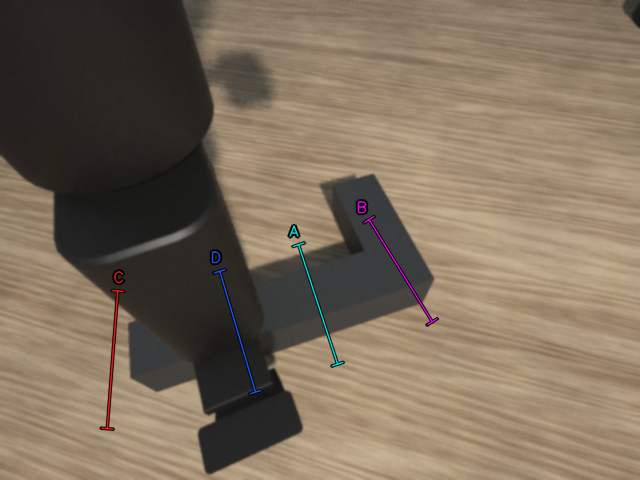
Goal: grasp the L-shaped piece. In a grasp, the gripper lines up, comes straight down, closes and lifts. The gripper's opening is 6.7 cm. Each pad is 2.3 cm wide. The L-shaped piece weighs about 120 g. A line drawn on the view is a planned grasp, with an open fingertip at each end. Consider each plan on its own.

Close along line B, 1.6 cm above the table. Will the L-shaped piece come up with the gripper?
No

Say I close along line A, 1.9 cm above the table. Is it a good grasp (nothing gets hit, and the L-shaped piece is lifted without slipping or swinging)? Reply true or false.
true

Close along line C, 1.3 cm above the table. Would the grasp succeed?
No.
